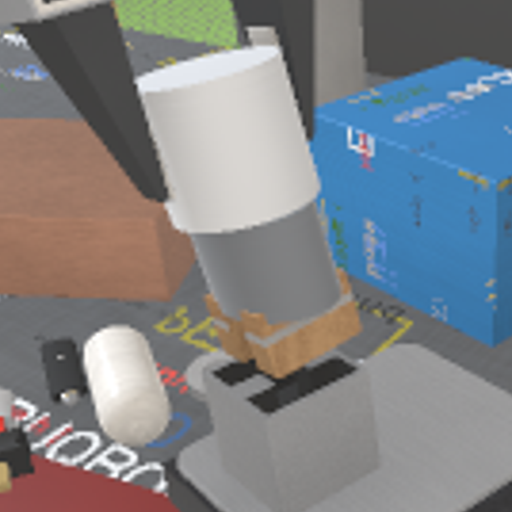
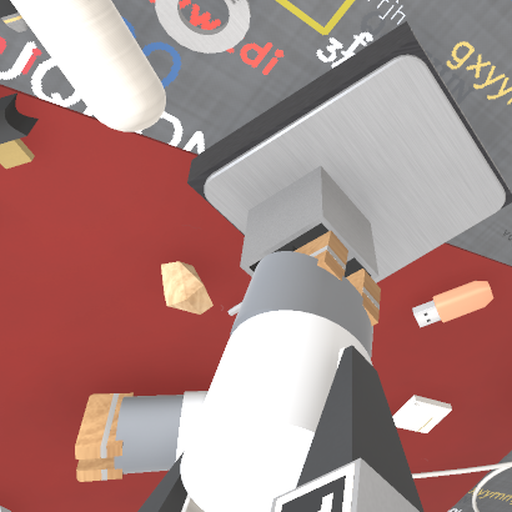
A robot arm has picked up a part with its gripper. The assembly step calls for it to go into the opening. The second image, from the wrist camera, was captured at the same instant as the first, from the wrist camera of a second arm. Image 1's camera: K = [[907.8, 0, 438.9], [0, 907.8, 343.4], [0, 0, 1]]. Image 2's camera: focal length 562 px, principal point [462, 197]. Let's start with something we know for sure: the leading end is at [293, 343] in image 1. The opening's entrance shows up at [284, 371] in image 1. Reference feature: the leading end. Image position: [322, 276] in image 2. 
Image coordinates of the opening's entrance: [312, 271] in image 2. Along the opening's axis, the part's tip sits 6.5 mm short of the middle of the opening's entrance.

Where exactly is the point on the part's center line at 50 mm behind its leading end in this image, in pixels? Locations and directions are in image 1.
[233, 166]
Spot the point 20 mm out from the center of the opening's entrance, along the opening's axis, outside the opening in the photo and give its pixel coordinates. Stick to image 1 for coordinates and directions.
[272, 305]
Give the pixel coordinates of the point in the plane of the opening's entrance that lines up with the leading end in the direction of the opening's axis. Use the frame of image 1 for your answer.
[296, 364]
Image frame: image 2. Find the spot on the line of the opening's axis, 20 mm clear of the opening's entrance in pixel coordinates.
[312, 313]
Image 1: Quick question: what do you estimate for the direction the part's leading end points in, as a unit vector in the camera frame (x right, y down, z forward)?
[0.22, 0.86, 0.46]
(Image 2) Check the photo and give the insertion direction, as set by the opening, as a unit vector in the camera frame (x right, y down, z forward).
[-0.22, -0.54, 0.81]
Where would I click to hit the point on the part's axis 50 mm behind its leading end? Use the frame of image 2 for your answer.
[295, 397]
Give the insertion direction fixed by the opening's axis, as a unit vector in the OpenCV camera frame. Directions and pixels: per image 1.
[0.06, 0.86, 0.51]
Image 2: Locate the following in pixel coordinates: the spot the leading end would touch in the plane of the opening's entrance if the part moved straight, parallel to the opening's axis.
[322, 264]
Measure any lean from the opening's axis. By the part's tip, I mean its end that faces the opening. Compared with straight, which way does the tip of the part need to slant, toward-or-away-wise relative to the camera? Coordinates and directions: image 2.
Toward the camera
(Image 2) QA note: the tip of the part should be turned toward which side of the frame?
Left
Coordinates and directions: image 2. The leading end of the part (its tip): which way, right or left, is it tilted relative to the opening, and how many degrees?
Right, 9°
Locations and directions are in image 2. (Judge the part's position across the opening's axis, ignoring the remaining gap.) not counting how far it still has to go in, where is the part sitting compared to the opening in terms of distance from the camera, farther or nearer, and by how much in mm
nearer, 3 mm
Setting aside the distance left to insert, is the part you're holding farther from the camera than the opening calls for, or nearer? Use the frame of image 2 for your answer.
Nearer
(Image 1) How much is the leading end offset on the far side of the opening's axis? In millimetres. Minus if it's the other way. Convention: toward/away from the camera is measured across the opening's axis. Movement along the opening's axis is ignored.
2
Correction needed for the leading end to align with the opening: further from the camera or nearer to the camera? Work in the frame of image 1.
nearer
